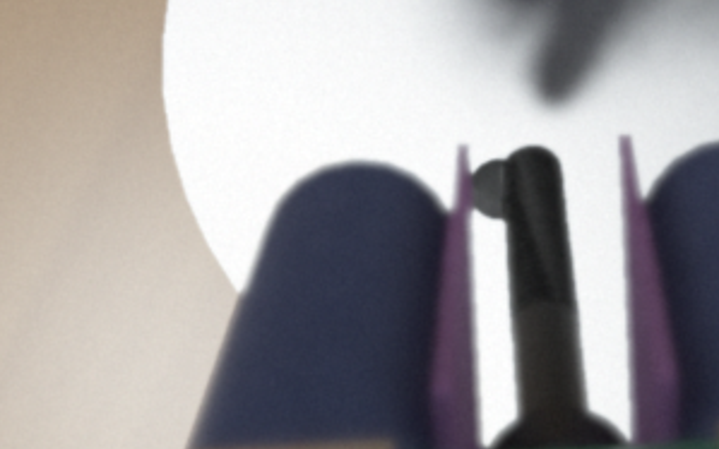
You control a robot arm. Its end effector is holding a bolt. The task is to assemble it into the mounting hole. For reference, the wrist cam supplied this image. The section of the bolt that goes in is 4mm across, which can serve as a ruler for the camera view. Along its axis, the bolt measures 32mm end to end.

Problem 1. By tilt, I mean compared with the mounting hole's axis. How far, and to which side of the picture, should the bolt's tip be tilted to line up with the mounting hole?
2.1° to the right

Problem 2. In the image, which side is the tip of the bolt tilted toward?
Left

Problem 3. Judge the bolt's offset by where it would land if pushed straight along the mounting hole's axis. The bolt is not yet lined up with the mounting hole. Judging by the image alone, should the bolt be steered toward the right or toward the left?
Toward the left

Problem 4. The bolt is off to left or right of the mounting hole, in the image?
Right

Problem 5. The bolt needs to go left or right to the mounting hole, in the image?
Left

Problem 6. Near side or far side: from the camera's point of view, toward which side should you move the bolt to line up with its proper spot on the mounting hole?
Far side

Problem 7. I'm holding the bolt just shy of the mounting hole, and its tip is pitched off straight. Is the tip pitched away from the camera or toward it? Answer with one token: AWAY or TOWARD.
TOWARD

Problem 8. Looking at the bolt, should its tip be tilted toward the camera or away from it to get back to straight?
away

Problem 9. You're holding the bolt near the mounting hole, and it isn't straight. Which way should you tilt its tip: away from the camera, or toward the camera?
away
